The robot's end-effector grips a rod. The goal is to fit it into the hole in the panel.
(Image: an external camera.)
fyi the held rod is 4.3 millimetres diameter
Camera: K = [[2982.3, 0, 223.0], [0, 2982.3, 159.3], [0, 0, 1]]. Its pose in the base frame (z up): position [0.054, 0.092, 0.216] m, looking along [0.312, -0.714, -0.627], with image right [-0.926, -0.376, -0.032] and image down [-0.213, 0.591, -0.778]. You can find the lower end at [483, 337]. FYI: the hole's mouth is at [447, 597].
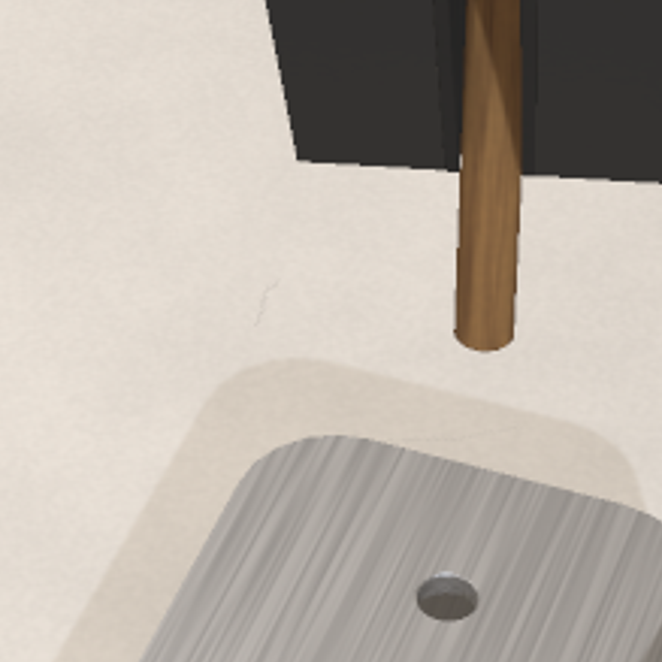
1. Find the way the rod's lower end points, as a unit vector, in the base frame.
[-0.03, 0.15, -0.99]
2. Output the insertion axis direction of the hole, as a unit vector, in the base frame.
[0.00, 0.00, -1.00]
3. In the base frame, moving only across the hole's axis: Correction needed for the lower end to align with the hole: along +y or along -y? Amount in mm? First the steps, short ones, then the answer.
Move right ≈ -2.2 mm, along [-0.95, -0.30, 0.00]
Move to the far side ≈ 0.0 mm, along [0.30, -0.95, 0.00]
y: -2.2 × -0.3 + 0.0 × -0.95 = 0.7 mm
Answer: 0.7 mm +y
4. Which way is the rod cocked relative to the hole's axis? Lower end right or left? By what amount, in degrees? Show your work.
Lower end at [483, 337]
20 mm back along its center line: [494, 90]
If it were straight, that would be at [490, 115]
The difference has a component of 3.5 px right
At about 14.95 px/mm, that's 3.5 / 14.95 = 0.2 mm
Its upper end leans asin(0.2 / 20) = 1° that way, so its lower end points left
Answer: 1 degree left
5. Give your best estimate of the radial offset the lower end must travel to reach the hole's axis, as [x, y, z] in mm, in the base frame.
[2.1, 0.7, 0.0]
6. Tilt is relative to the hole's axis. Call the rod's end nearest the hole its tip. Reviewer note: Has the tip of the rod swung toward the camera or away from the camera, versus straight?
The tip has swung 9° toward the camera.
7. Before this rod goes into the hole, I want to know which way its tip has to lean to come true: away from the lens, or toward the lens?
Away from the lens
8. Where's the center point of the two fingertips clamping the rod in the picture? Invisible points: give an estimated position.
[497, 84]
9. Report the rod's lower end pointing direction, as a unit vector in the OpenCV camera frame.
[0.01, 0.86, 0.50]
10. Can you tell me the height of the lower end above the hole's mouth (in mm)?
26.9
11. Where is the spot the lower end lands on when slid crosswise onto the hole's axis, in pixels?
[453, 336]
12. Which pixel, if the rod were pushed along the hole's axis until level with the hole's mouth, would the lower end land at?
[476, 598]
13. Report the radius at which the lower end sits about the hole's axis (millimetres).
2.2
